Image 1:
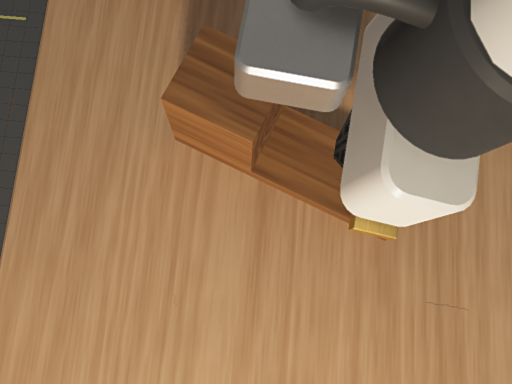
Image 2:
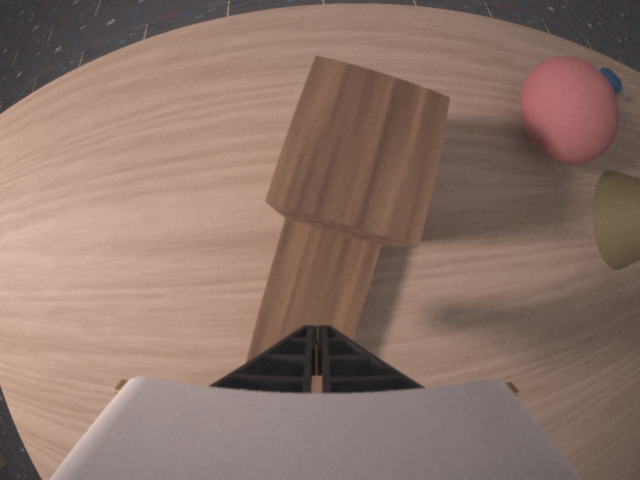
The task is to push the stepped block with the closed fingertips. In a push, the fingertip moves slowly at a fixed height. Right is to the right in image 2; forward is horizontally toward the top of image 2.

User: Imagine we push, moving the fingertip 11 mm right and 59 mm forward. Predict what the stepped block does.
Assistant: It slides along with almost no turn.

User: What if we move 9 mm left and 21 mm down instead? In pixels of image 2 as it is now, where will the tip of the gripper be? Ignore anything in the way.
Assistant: (299, 325)
